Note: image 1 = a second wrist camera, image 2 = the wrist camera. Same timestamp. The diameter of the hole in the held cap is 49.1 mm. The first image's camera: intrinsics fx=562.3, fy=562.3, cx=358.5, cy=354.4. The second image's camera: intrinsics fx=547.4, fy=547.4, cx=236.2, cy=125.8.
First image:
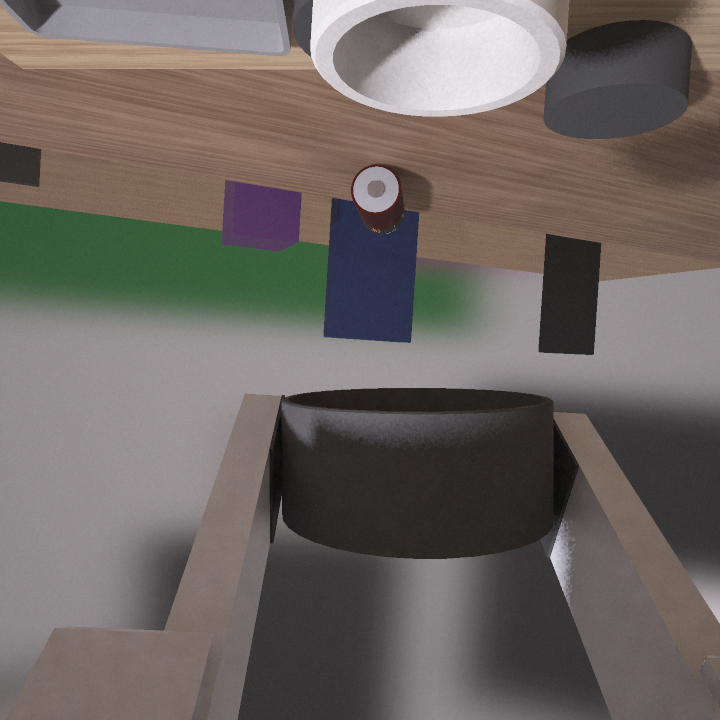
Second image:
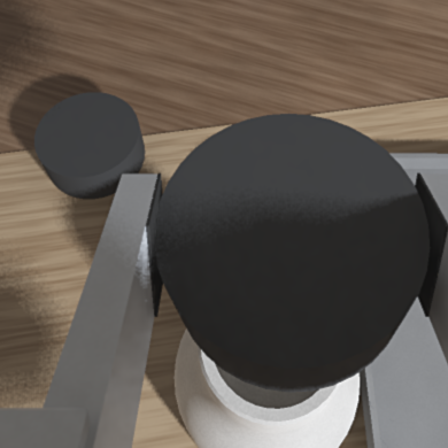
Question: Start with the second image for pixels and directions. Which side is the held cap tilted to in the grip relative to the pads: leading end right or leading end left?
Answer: Right

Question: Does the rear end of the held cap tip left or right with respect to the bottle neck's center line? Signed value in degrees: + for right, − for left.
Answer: -4
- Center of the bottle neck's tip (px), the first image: (434, 67)
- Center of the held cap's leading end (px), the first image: (414, 397)
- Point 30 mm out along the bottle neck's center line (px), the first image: (424, 221)
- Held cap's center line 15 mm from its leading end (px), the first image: (414, 473)
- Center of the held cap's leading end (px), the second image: (288, 265)
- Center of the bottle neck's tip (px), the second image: (273, 339)
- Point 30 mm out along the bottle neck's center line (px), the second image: (279, 311)
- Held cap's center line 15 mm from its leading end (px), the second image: (288, 238)
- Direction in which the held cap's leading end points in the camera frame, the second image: [0.07, 0.58, 0.82]
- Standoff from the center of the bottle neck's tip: 64.5 mm
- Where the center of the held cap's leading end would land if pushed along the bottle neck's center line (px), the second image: (272, 340)
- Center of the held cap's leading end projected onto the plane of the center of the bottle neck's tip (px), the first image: (435, 66)
